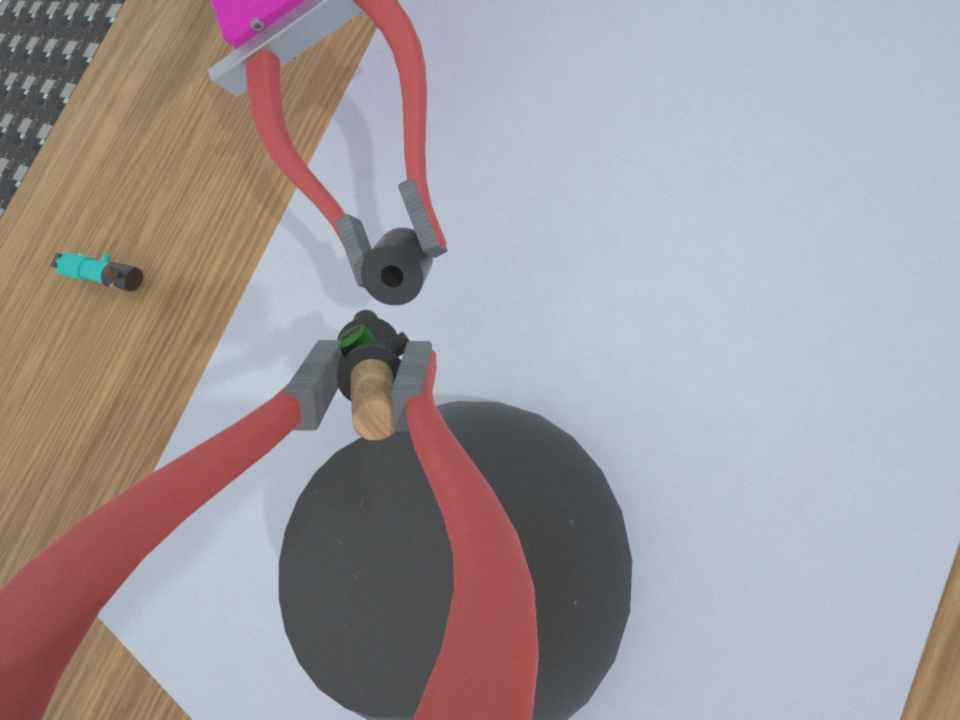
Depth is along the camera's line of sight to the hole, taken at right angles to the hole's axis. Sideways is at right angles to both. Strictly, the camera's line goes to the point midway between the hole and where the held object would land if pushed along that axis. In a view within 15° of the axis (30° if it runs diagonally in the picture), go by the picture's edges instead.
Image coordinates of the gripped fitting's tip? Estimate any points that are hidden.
(365, 320)

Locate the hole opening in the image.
(392, 276)

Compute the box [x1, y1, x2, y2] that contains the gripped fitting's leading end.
[353, 309, 378, 332]

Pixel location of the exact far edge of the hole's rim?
(386, 285)

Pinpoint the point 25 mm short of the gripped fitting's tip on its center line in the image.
(369, 359)

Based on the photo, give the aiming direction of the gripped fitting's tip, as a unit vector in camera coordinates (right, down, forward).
[-0.22, -0.47, 0.86]

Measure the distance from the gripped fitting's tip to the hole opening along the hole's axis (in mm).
30

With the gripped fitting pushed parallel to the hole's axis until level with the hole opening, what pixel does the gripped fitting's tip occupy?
(387, 285)

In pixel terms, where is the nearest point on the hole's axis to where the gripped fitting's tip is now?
(371, 310)

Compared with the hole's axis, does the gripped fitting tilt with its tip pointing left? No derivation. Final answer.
Yes

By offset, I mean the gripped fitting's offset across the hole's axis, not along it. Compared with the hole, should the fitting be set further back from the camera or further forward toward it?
Further forward

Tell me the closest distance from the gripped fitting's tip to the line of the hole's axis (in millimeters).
4
